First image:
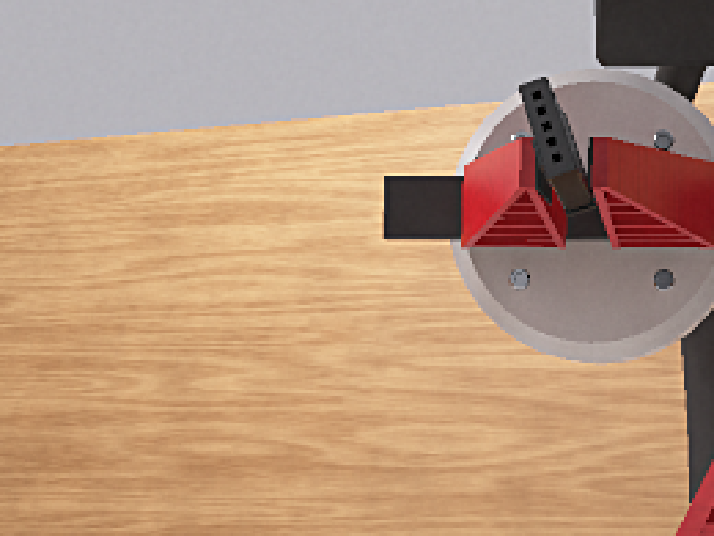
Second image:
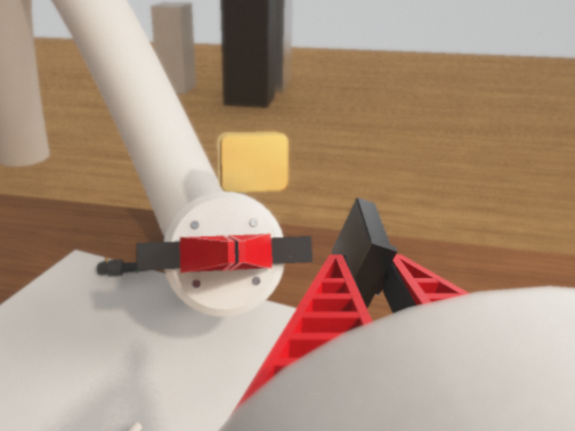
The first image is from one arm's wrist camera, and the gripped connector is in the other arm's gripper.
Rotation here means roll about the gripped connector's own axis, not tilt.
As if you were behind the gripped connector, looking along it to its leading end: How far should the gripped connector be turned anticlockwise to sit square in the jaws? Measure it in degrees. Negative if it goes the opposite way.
19
